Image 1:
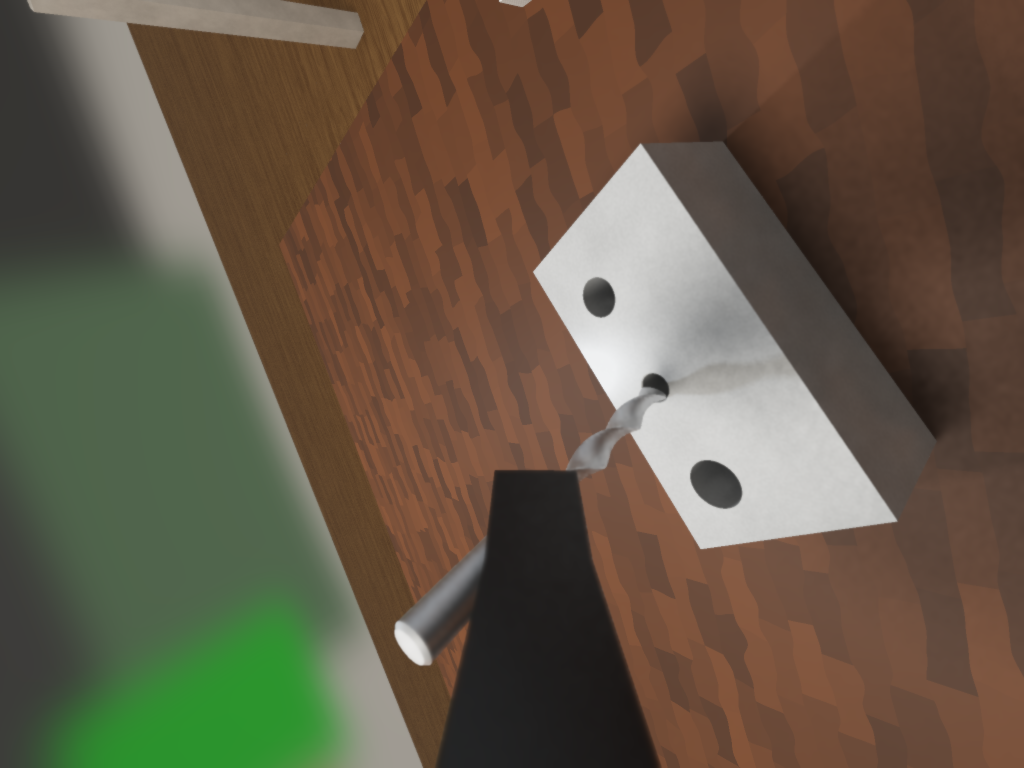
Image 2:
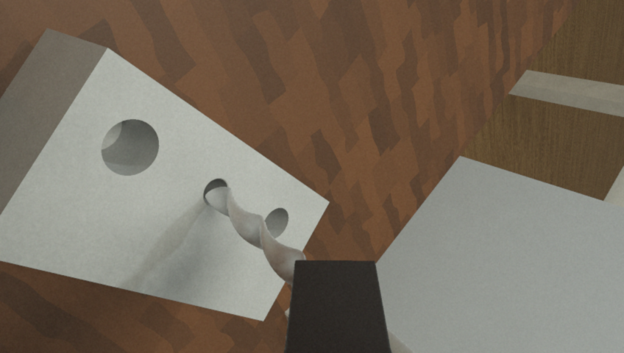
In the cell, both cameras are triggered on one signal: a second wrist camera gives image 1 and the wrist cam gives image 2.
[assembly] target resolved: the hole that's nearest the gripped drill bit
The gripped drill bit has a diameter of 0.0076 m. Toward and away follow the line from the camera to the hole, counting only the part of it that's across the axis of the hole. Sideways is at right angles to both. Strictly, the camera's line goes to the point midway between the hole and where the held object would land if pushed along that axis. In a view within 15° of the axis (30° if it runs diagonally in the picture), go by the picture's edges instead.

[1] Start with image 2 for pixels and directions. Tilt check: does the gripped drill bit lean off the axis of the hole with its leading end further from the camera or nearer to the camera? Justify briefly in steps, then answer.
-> If it were straight, the gripped drill bit would be seen about 41° from end-on
It's seen about 33° from end-on
Its rear end leans 41 - 33 = 8° nearer to the camera, so its leading end points further from the camera
So: further
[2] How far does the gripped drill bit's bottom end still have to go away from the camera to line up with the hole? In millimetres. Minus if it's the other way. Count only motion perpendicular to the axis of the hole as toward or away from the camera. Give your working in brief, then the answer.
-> Image 2: leading end at (217, 192), hole at (216, 192)
Image 1: leading end at (653, 393), hole at (654, 387)
Let g be the gap along the axis, d the offset away from image 2's camera, and s the offset downward in image 2
s ≈ 0.0 mm
In image 2 it looks 0.3 mm out along the axis: 0.65 g + 0.76 d = 0.3
In image 1 it looks 1.2 mm across the axis (down is positive): -1.0 d + 0.07 s = 1.2
Solving: g = 1.9 mm, d = -1.2 mm
So: +1.2
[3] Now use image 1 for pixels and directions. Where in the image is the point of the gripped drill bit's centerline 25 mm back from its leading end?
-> (613, 435)
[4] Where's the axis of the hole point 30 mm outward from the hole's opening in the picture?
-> (586, 427)
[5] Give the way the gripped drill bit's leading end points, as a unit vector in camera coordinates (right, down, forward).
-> [0.60, -0.39, 0.69]
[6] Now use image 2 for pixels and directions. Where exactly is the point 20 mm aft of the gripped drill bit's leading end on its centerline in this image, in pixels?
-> (247, 222)
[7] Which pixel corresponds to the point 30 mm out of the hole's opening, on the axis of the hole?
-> (281, 231)
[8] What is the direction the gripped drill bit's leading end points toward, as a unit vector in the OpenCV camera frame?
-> [-0.56, -0.36, 0.75]
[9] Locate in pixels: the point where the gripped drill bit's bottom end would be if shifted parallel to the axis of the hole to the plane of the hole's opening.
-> (213, 190)
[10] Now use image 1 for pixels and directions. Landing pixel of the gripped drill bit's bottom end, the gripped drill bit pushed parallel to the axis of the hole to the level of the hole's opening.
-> (656, 391)
